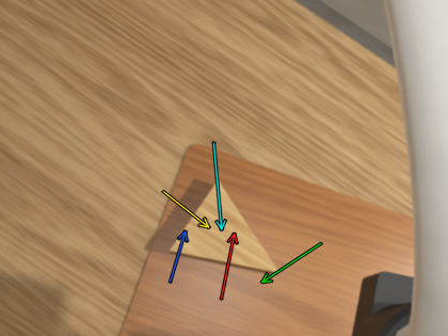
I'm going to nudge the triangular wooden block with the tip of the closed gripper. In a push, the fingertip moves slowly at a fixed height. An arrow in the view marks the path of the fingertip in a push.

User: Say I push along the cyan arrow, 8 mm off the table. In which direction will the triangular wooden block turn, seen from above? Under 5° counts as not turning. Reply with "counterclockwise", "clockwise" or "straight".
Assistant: straight
